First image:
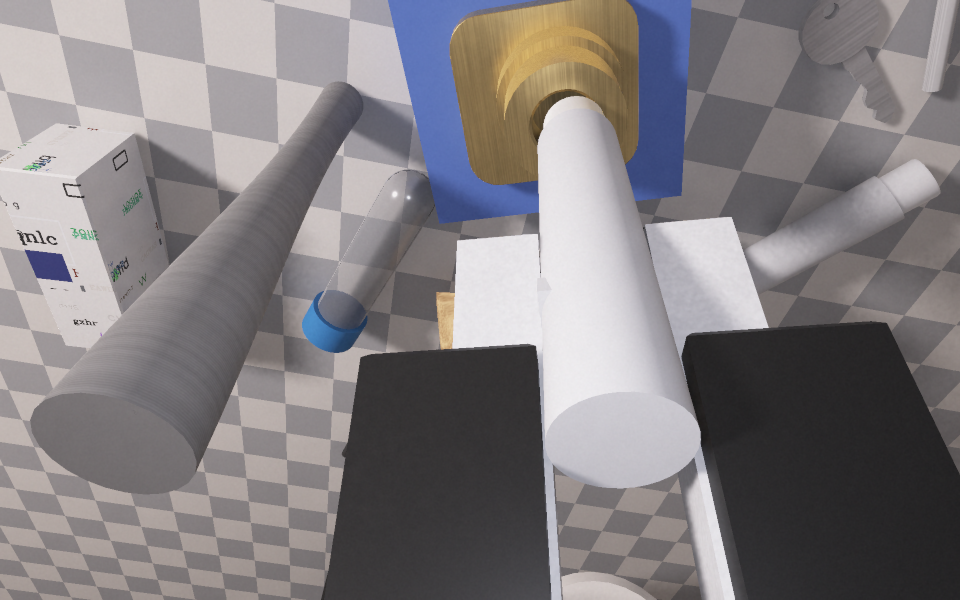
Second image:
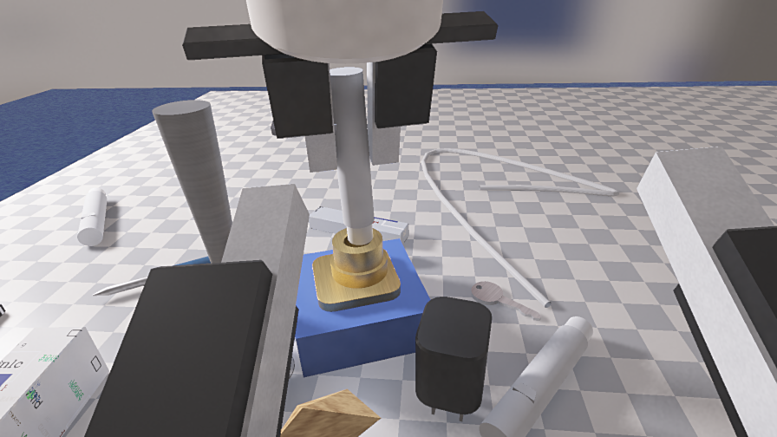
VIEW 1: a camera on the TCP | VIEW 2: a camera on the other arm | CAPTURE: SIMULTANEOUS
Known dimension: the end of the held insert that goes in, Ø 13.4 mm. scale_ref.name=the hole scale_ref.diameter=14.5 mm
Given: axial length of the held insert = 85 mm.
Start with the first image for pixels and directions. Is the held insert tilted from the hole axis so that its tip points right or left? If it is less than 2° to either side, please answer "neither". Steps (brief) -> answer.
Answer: Tip at [574, 125]
50 mm back along its center line: [593, 255]
If it were straight, that would be at [599, 251]
The difference has a component of 7.0 px left
At about 6.75 px/mm, that's 7.0 / 6.75 = 1.0 mm
Its tail end leans asin(1.0 / 50) = 1° that way, so its tip points right
=> neither
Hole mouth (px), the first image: [565, 125]
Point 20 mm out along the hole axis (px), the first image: [572, 165]
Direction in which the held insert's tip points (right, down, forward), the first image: [0.07, -0.62, 0.78]
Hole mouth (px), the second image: [357, 239]
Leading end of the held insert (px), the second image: [360, 238]
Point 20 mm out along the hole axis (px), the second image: [354, 205]
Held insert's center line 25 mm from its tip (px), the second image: [356, 196]
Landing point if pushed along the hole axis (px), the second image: [360, 238]
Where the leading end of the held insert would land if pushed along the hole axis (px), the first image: [573, 125]

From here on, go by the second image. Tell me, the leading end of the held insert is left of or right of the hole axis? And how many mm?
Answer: 1.9 mm right

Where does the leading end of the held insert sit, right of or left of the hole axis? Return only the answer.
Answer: Right
